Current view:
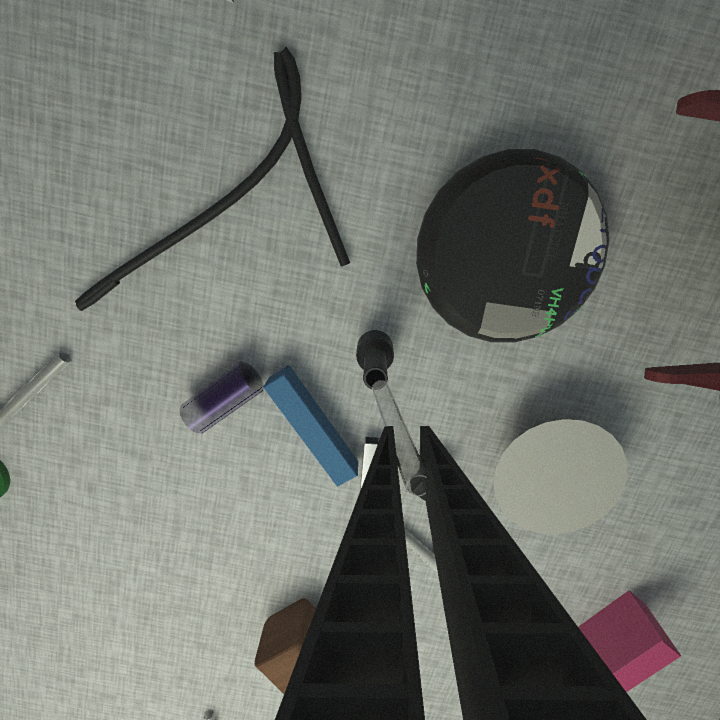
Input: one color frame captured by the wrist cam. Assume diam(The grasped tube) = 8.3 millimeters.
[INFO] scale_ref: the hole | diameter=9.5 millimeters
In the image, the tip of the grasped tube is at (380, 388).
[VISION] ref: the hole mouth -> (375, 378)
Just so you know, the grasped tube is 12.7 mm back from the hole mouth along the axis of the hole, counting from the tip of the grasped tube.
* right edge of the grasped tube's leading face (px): (389, 387)
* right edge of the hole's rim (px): (385, 378)
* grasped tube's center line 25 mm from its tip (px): (390, 413)
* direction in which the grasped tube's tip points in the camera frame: [-0.12, -0.37, 0.92]
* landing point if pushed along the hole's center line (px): (380, 379)
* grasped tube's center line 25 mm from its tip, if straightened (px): (381, 410)
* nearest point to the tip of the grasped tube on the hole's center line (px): (375, 388)
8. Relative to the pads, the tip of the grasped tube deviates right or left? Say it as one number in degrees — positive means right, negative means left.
-9
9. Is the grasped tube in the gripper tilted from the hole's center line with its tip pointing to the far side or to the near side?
near side
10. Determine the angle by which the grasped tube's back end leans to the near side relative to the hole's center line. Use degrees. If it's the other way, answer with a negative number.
-4
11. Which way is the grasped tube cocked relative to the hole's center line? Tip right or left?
left
